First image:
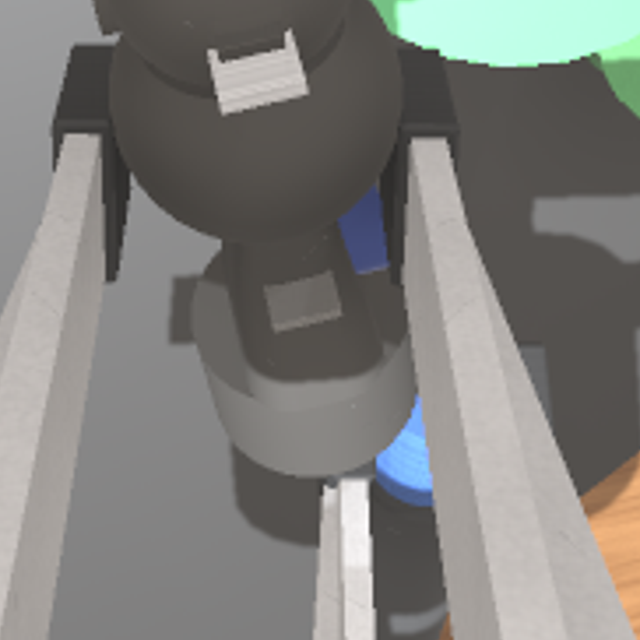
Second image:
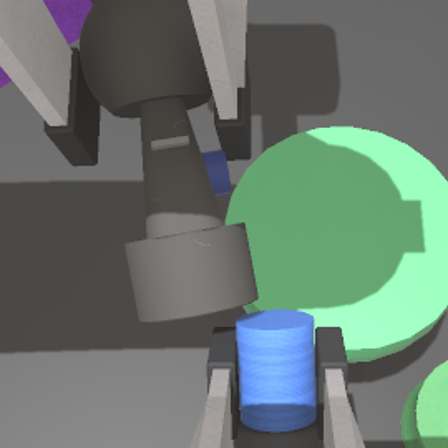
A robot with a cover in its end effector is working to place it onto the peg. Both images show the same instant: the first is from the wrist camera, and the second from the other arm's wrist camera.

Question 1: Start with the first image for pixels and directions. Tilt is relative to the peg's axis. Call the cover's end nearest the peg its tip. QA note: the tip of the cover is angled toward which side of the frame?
Right
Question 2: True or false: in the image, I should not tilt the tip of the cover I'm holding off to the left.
False
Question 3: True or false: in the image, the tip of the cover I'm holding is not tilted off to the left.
True
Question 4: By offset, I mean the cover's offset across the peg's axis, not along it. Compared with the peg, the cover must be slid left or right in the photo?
Right
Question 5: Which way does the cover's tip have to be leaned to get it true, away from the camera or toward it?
Away
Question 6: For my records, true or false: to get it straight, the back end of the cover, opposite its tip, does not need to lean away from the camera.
True
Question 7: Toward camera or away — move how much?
5.4 mm away from the camera.
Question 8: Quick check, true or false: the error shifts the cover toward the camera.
True
